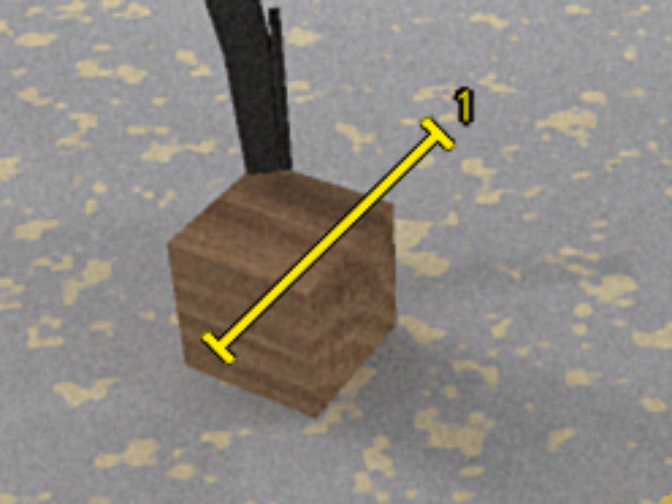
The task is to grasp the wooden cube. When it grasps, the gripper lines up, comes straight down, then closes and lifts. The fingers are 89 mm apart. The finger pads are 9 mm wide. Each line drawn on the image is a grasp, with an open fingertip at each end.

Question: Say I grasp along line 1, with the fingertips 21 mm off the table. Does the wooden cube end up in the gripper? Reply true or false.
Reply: true
